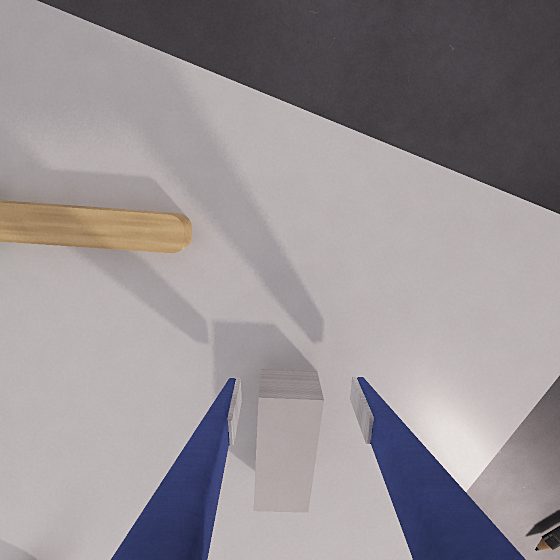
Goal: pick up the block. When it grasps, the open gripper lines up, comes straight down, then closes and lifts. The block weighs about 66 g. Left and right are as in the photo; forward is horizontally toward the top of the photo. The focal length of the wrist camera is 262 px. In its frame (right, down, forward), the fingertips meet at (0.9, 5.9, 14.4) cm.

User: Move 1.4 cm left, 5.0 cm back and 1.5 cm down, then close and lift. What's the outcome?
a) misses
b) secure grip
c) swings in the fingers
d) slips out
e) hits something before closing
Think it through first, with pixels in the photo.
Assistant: Open fingertips: (226, 435) and (317, 434)
Their height above the table: 0.3 cm
Way in: clear.
The fingers overlap it by 2.2 cm from their tips.
Width at the pads: 3.4 cm
Once gripped, the pads press on it head-on.
Weight: about 66 g
Center of mass: (285, 441), 0.5 cm horizontally from the middle of where it's gripped
The pads can hold that.
Answer: b
